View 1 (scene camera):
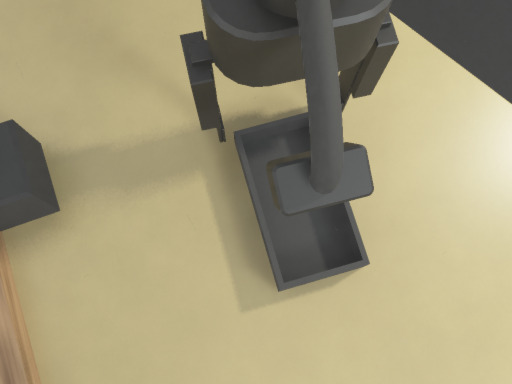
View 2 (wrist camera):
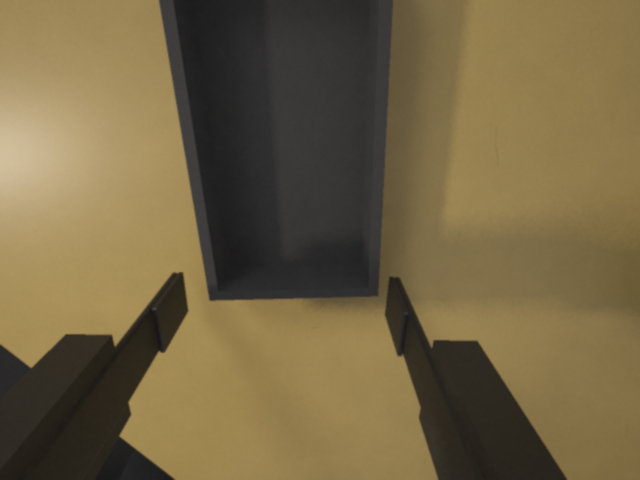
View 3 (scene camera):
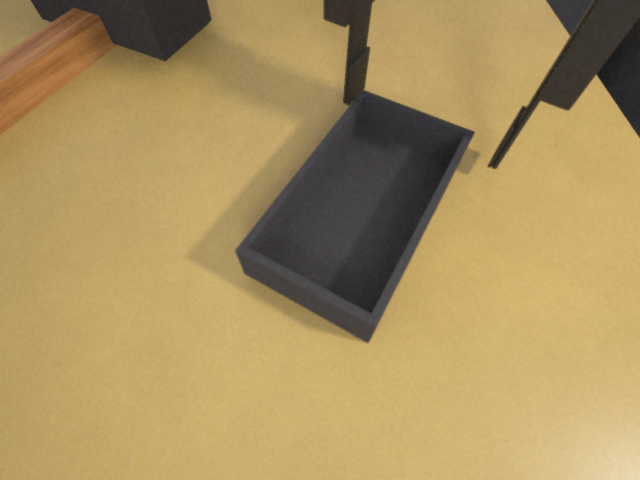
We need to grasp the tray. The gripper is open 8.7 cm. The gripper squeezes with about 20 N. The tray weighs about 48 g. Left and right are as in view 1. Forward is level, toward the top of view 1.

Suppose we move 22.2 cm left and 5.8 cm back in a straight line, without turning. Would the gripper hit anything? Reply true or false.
true
